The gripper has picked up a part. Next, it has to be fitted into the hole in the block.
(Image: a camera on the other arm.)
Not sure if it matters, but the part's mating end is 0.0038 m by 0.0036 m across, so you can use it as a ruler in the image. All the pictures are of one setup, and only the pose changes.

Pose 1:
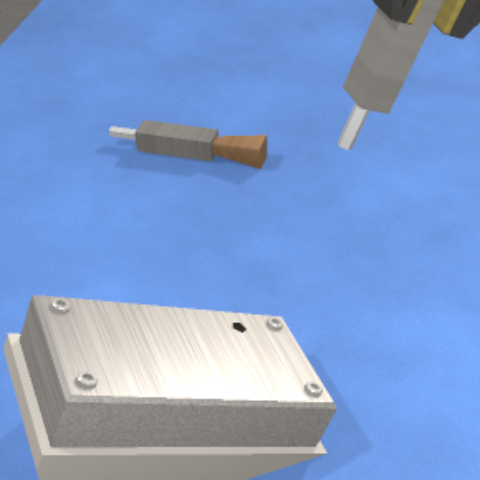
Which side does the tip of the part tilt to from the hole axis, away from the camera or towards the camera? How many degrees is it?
away, 3 degrees
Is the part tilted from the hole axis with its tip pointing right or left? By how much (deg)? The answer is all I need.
0 degrees
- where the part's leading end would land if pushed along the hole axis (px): (257, 333)
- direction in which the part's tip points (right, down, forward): [-0.37, 0.73, 0.57]

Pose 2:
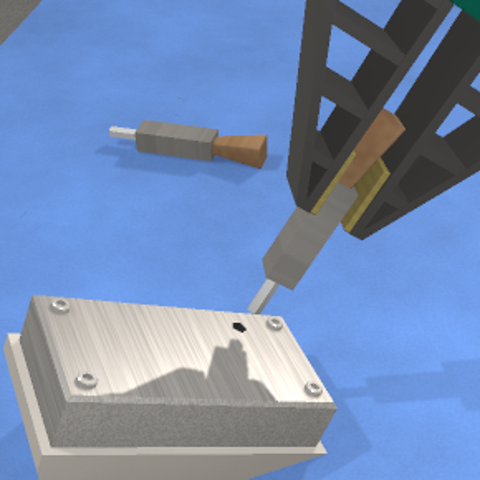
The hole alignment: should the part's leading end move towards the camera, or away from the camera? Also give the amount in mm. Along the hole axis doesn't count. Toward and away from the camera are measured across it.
away, 1.8 mm
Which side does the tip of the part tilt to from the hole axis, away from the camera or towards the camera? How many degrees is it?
towards, 6 degrees
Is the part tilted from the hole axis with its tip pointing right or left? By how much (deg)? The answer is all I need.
left, 9 degrees
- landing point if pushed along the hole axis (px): (243, 332)
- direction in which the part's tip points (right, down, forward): [-0.53, 0.74, 0.42]

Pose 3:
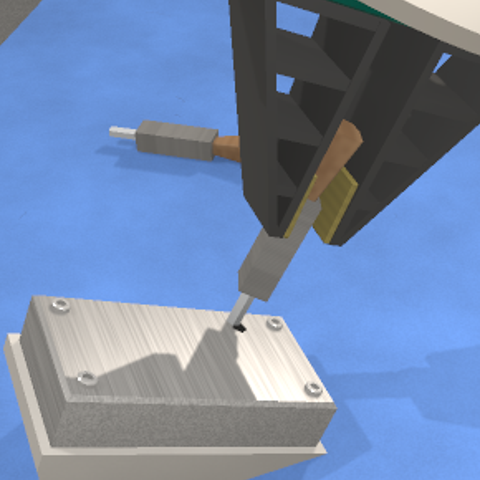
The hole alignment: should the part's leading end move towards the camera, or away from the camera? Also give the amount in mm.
0.0 mm
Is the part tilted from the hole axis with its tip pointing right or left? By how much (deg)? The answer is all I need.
left, 5 degrees
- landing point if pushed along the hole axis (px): (231, 323)
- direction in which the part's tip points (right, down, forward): [-0.46, 0.73, 0.51]
